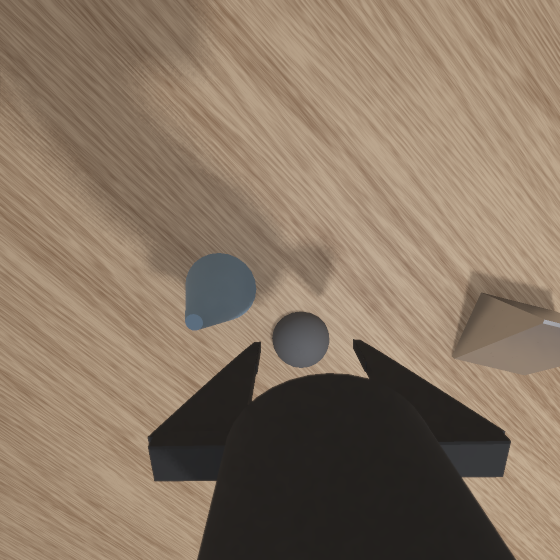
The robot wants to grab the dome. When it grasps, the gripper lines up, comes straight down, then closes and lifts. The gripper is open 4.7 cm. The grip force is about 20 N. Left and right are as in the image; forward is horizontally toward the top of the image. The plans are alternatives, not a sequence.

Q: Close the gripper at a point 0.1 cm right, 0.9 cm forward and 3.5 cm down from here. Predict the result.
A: The fingers miss it, and close on air.

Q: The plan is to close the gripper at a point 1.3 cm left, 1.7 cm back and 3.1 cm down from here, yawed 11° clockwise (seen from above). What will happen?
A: A finger hits the dome on the way in.

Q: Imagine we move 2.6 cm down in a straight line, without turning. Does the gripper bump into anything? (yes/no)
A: no
